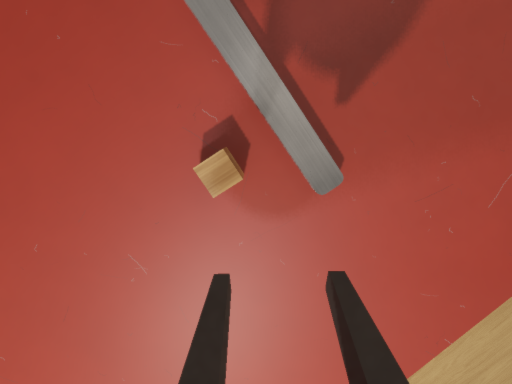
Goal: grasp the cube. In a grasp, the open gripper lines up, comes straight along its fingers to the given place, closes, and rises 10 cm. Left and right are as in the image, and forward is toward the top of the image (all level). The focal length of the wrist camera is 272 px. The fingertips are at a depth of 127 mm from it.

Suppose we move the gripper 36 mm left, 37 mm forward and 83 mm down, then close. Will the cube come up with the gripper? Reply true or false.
true

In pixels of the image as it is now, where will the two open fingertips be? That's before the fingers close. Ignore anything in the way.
(189, 175) and (251, 174)
